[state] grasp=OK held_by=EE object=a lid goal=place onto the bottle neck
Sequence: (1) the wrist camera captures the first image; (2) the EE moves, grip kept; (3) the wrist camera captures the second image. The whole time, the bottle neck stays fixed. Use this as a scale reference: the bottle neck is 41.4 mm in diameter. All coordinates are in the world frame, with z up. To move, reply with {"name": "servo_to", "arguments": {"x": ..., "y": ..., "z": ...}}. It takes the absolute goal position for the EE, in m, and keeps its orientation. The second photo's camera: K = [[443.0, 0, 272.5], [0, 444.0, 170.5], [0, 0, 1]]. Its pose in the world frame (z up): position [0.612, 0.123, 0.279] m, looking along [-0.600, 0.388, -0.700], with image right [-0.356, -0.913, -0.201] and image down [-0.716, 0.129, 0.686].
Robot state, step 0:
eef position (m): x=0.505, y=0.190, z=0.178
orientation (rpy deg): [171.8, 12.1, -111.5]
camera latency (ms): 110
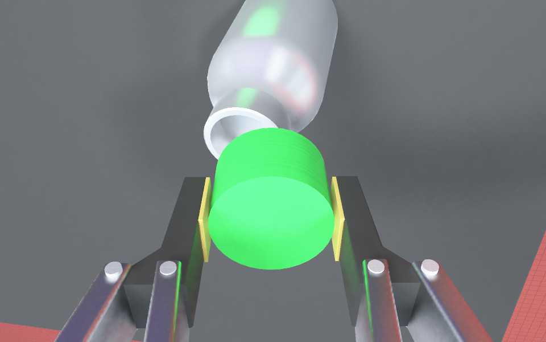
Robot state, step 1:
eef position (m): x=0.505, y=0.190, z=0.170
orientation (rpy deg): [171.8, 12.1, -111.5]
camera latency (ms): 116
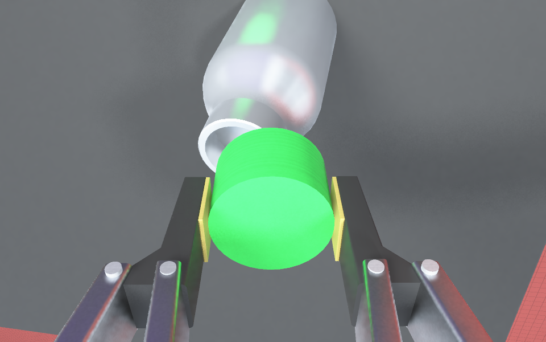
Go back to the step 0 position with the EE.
{"name": "servo_to", "arguments": {"x": 0.505, "y": 0.190, "z": 0.178}}

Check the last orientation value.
[171.8, 12.1, -111.5]
